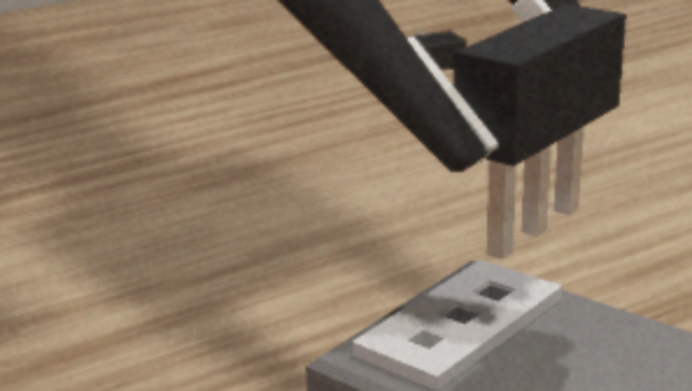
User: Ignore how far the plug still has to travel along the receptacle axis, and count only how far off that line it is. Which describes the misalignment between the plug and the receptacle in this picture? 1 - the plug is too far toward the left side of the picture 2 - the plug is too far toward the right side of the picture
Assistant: 2

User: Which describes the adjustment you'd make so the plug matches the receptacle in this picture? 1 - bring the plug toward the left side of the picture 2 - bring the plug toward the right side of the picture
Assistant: 1

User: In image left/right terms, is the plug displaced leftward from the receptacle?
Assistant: No
